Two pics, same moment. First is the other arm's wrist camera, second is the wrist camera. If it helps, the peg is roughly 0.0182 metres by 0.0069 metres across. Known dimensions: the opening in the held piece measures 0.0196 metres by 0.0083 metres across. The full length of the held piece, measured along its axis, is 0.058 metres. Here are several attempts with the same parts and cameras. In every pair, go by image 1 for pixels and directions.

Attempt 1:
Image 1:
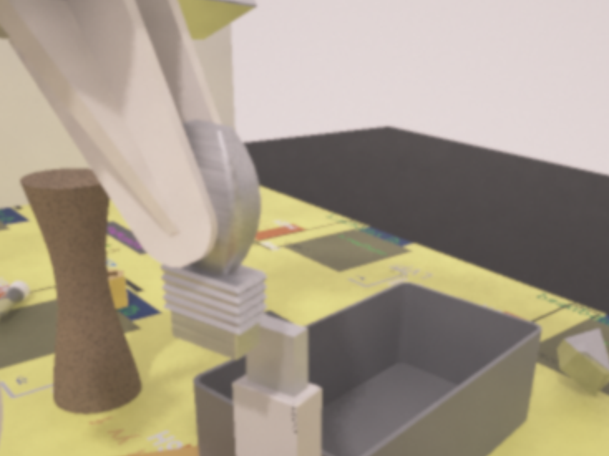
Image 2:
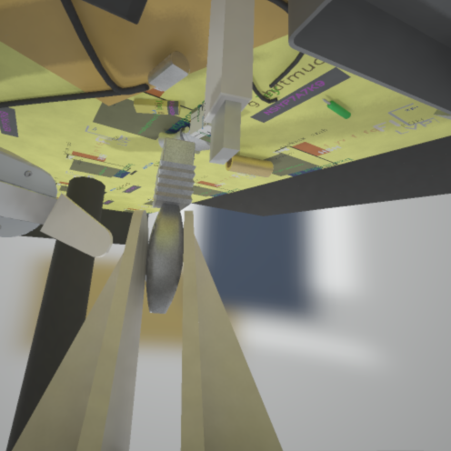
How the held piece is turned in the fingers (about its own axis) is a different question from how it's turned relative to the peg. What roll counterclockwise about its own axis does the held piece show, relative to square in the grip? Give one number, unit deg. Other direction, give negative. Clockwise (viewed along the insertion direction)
-9.1
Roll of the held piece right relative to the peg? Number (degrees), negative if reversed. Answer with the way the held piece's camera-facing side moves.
2.7
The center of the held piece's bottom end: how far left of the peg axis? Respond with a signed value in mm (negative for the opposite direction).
17
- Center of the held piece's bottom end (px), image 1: (216, 340)

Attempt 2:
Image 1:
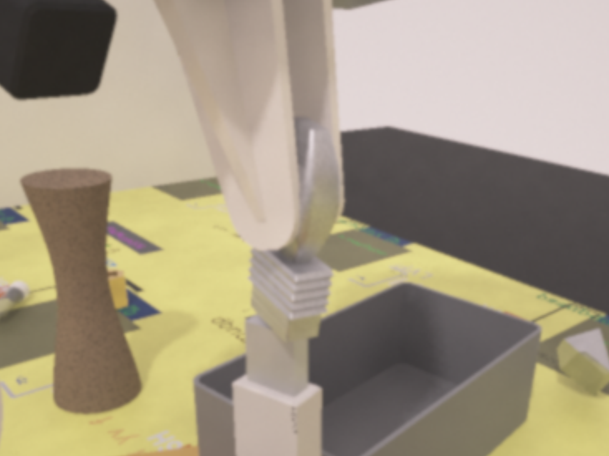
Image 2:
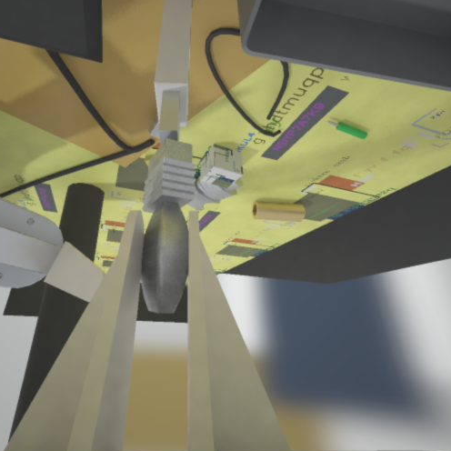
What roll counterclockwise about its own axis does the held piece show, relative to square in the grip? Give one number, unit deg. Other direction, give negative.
-22.9
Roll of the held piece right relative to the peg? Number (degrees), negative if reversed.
-23.1
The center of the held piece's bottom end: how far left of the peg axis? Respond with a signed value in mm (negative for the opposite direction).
-2
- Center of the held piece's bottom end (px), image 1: (283, 321)

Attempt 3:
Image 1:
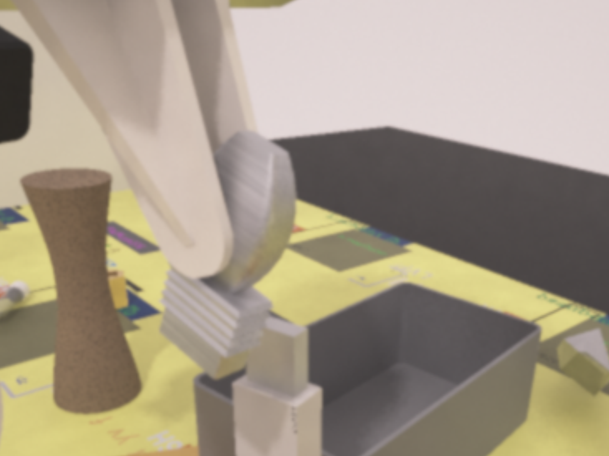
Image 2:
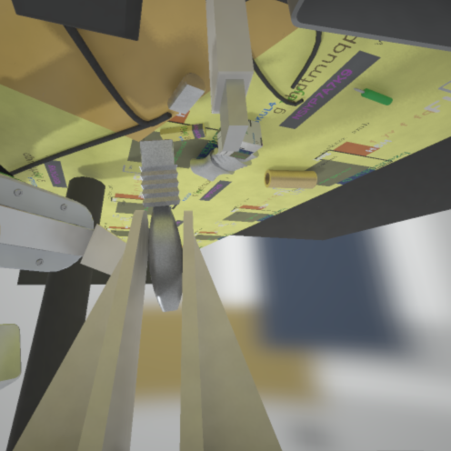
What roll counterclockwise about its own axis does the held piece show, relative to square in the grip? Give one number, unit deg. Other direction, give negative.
-6.0
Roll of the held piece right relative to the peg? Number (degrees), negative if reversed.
-4.8
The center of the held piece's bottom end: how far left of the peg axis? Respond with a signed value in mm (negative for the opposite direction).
21
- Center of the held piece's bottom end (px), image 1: (201, 349)

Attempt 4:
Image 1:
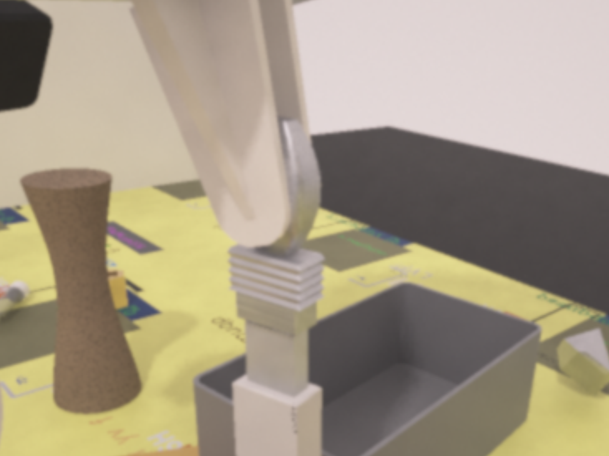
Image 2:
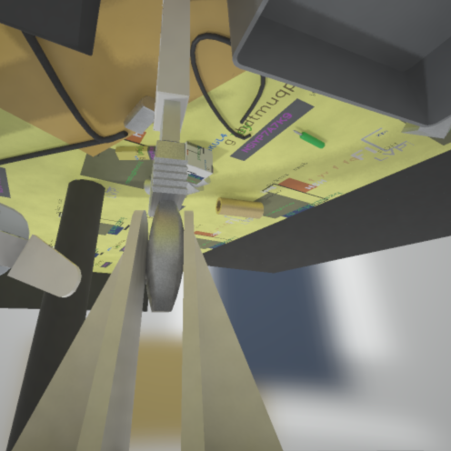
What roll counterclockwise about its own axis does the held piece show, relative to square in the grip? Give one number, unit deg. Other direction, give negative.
-9.6
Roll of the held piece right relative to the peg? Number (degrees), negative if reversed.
0.0
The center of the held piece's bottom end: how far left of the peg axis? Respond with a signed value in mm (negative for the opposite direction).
0
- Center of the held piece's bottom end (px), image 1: (276, 320)

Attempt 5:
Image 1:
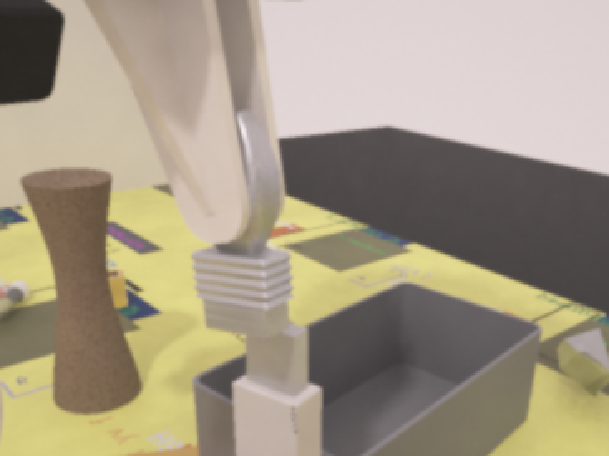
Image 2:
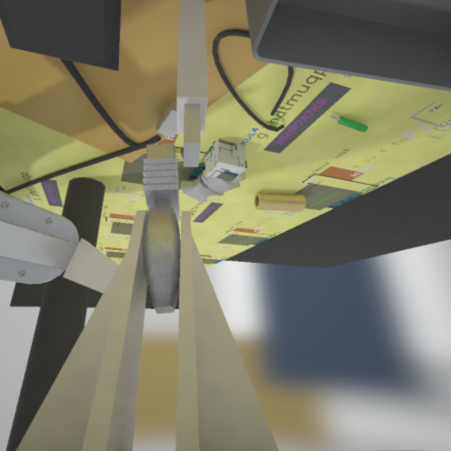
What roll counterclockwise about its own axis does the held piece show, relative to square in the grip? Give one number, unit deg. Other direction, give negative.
0.2
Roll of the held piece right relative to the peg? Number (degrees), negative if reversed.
0.0
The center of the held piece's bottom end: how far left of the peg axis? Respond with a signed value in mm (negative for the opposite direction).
8
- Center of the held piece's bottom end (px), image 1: (247, 327)
